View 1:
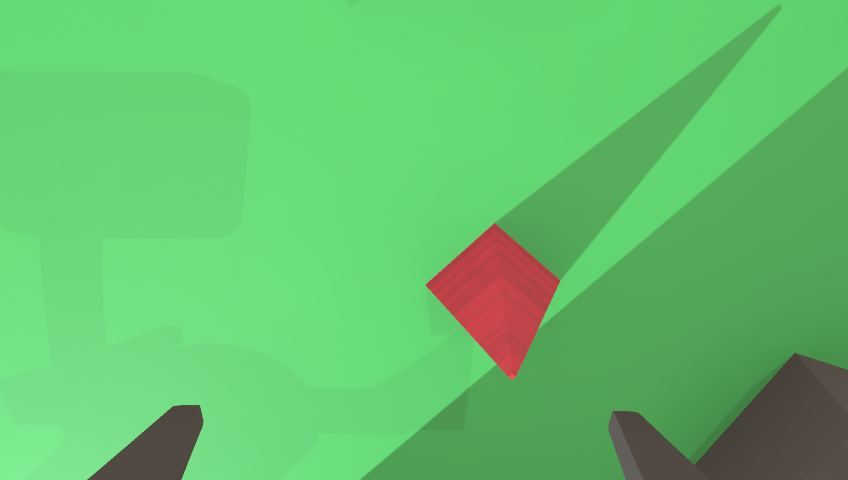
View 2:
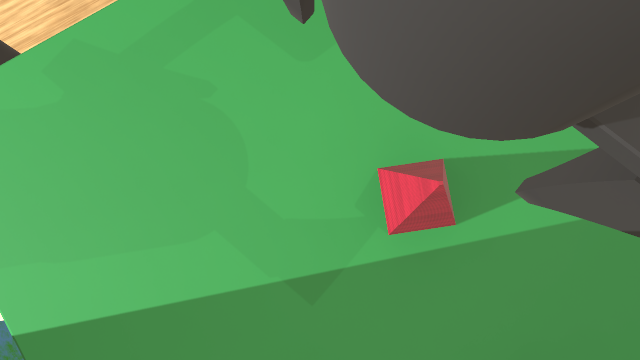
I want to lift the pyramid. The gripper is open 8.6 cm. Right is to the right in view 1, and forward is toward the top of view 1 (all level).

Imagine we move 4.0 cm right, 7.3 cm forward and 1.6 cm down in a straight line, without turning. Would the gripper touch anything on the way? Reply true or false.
false
